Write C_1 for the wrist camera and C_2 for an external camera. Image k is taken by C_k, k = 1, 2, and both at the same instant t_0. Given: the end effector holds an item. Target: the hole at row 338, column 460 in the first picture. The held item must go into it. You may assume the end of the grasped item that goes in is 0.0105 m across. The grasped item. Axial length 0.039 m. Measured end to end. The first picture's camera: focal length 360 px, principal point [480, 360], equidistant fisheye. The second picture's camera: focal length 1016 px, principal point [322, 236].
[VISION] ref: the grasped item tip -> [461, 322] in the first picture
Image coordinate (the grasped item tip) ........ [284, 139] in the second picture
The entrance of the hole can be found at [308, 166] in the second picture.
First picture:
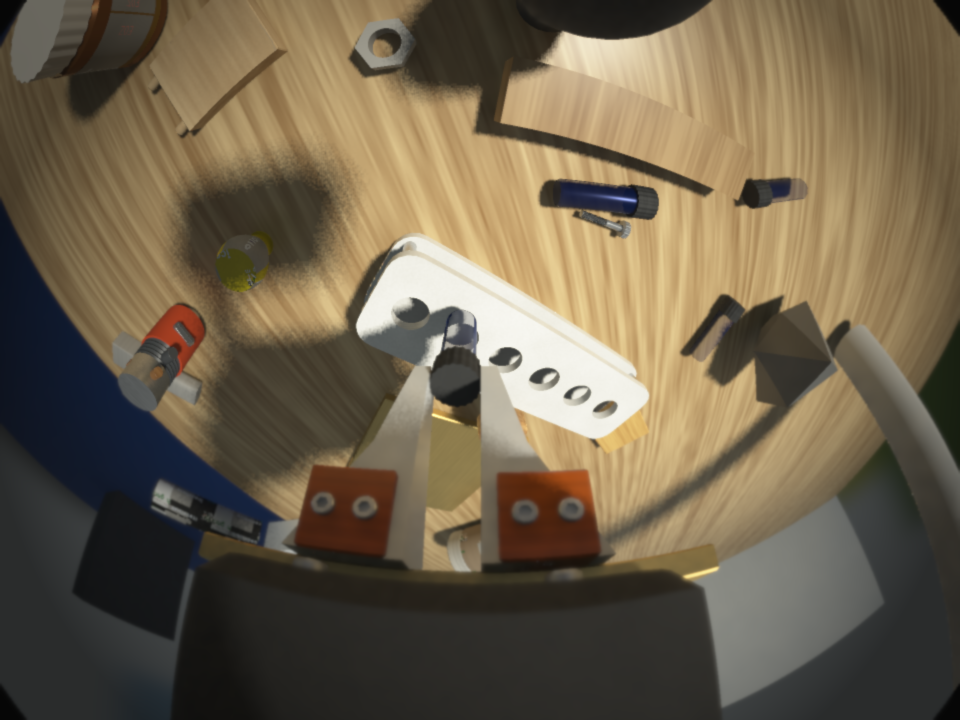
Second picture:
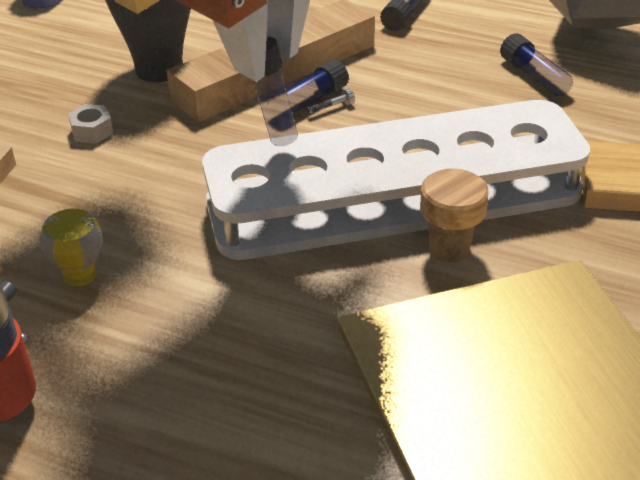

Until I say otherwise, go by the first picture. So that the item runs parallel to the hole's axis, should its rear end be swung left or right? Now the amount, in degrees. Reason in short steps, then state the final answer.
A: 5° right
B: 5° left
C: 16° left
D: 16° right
Tip at [461, 322]
30 mm back along its center line: [457, 367]
If it were straight, that would be at [467, 384]
The difference has a component of 9.0 px left
At about 3.66 px/mm, that's 9.0 / 3.66 = 2.5 mm
Its rear end leans asin(2.5 / 30) = 5° that way, so its tip points right
=> A
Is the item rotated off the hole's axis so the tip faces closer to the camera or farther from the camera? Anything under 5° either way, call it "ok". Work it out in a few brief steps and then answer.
If it were straight, the item would be seen about 35° from end-on
It's seen about 24° from end-on
Its rear end leans 35 - 24 = 11° closer to the camera, so its tip points farther from the camera
=> Farther
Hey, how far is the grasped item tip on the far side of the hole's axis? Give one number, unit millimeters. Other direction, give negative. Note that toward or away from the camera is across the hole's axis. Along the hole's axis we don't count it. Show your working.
The first picture: tip at [461, 322], hole at [460, 338]
The second picture: tip at [284, 139], hole at [308, 166]
Let g be the gap along the axis, d the offset away from the first picture's camera, and s the offset to the right in the first picture
s ≈ 0.9 mm
In the first picture it looks -5.4 mm out along the axis: 0.61 g + 0.8 d = -5.4
In the second picture it looks 10.4 mm out along the axis: 0.8 g - 0.39 d + 0.45 s = 10.4
Solving: g = 6.7 mm, d = -11.9 mm
=> -11.9
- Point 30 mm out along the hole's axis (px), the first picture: [465, 396]
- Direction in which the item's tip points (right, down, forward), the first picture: [0.00, -0.50, 0.87]
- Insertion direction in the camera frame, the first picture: [-0.09, -0.65, 0.75]
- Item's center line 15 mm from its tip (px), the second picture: [274, 104]
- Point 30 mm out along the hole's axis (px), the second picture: [306, 97]
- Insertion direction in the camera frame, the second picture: [0.01, 0.76, 0.65]
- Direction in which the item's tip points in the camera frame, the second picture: [0.21, 0.78, 0.59]
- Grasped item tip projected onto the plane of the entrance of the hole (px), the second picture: [285, 154]
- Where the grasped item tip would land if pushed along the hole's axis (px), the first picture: [460, 312]
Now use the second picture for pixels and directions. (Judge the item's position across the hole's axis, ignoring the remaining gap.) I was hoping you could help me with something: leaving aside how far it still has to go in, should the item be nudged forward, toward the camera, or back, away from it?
forward
